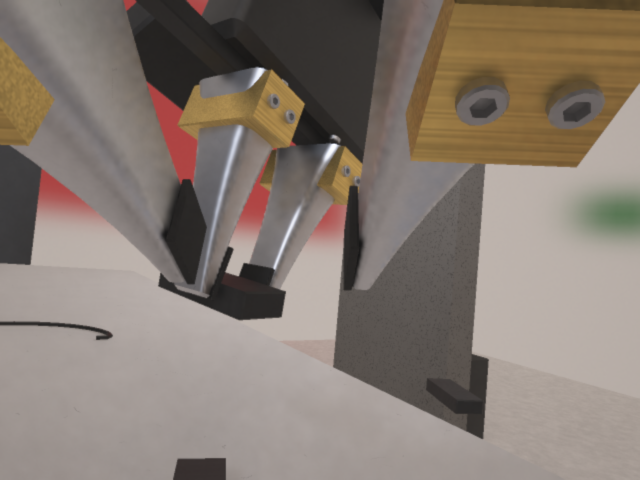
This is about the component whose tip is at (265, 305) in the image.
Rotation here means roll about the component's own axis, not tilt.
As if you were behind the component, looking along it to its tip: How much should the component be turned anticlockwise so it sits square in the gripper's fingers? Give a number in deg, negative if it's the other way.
17
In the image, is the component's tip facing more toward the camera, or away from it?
toward
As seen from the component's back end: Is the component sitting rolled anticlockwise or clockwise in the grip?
clockwise
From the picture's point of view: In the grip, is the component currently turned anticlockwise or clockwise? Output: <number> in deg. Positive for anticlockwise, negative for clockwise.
17
